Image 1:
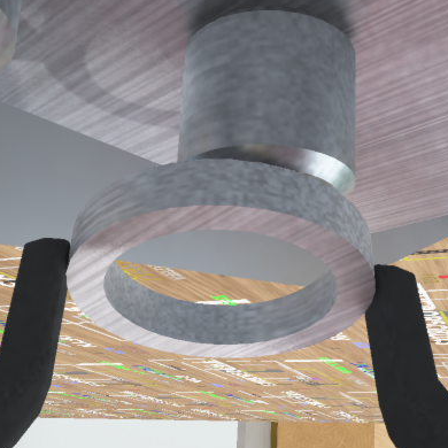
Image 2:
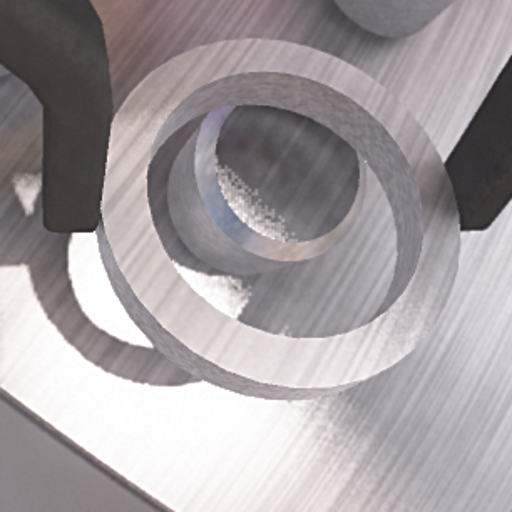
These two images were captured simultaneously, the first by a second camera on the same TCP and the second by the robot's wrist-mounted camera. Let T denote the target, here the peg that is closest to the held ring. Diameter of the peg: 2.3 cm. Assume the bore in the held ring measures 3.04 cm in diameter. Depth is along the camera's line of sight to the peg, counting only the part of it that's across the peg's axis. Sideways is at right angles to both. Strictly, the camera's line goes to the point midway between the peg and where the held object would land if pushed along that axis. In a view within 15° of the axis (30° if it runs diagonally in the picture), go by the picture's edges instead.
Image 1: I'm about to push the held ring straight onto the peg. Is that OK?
No. Tilt the held ring's rear end 15° away from the viewer, pivoting on its leading end. Shift the held ring 5.3 mm to the right and 7.2 mm toward the viewer. Then slide it straight on.
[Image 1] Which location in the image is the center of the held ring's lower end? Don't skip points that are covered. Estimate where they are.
(221,251)
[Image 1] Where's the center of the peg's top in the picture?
(264,197)
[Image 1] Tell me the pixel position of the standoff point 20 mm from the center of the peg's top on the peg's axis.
(258,352)
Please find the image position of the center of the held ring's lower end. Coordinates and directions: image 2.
(274,220)
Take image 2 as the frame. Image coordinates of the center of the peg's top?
(289,164)
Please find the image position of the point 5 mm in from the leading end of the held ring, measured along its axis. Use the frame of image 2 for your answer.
(288,200)
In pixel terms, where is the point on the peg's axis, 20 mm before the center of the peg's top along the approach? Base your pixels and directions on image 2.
(361,112)
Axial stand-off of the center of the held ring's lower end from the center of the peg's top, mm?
5.3 mm
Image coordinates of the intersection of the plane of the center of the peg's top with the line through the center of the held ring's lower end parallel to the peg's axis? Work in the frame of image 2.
(259,228)
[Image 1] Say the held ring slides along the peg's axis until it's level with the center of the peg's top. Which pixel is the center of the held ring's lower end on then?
(223,214)
